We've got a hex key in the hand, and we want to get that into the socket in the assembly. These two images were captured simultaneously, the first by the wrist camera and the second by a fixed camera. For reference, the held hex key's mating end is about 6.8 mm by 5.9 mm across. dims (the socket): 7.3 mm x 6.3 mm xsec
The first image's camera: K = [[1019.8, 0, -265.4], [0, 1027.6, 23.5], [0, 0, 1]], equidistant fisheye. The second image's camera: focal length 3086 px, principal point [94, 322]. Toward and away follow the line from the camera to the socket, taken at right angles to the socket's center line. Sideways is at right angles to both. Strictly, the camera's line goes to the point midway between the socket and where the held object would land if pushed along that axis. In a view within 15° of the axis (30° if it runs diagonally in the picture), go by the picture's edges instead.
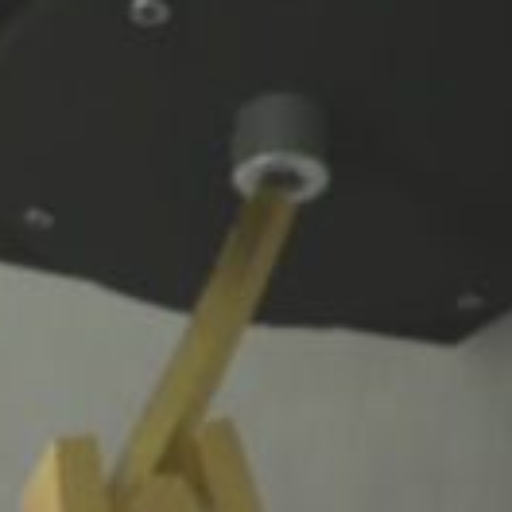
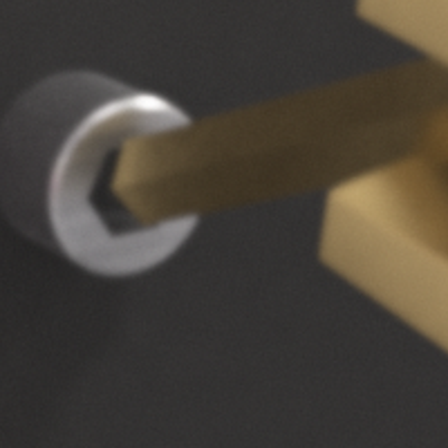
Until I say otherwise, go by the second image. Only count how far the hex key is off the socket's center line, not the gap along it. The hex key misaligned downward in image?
No
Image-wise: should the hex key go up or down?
Down
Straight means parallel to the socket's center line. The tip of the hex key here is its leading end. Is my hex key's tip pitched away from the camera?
Yes.
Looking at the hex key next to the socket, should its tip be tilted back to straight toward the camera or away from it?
Its tip should be tilted back toward the camera.
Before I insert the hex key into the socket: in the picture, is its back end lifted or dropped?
Lifted
